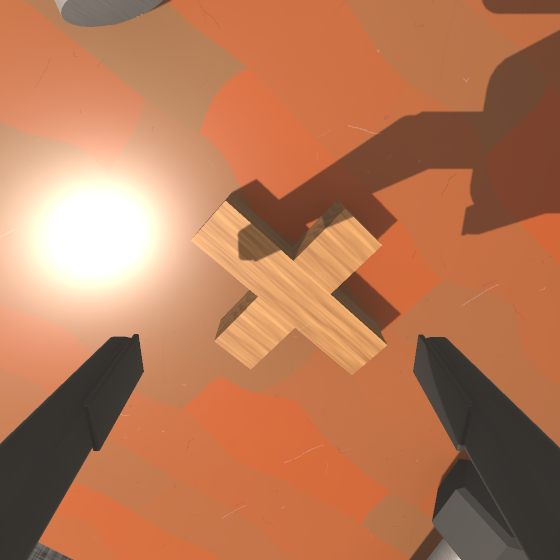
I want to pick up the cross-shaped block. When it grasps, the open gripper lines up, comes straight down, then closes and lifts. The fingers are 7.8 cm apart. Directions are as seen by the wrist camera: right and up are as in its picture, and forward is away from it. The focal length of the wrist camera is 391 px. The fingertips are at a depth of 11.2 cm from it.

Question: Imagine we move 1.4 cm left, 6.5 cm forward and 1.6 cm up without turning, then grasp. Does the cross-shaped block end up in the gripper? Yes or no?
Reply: No

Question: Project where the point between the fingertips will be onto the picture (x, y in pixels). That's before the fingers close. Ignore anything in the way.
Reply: (247, 291)

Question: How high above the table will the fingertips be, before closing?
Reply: 1.3 cm
